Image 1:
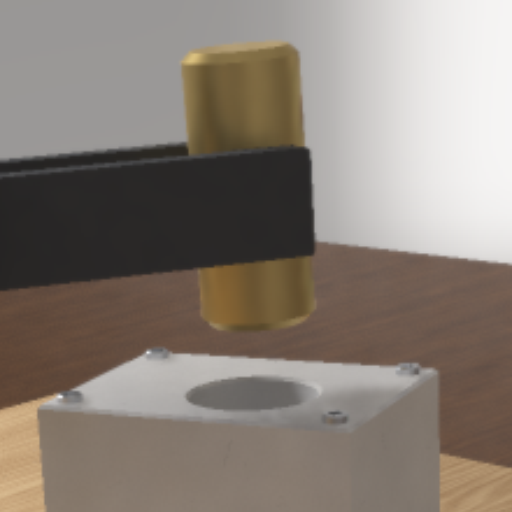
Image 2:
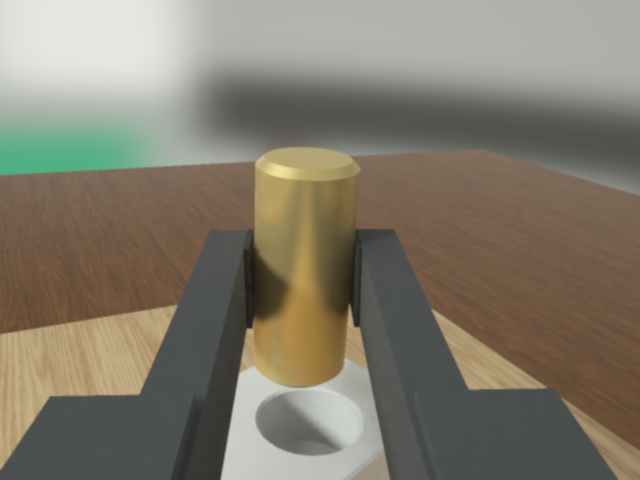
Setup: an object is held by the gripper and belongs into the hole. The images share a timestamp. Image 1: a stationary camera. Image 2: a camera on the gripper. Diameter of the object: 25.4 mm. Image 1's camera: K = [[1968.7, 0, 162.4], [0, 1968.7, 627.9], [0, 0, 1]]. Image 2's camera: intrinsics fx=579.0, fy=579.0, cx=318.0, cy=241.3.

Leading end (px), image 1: (259, 320)
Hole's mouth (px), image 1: (253, 392)
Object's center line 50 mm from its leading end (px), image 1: (242, 91)
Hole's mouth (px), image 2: (309, 417)
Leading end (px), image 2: (298, 364)
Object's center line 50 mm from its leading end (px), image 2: (306, 193)
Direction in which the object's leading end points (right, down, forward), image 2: [-0.05, 0.92, 0.38]
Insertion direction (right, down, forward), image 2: [-0.06, 0.93, 0.35]
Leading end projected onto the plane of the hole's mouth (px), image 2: (296, 410)
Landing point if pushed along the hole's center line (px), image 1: (261, 387)
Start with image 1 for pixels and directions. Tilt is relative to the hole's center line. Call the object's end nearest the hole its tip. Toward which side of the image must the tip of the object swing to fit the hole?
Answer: Left
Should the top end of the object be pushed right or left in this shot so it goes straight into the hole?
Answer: Right.
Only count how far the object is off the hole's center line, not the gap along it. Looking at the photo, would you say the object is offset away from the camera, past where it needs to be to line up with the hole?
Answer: Yes
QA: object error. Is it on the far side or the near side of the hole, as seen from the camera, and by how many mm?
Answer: Far side, 5 mm
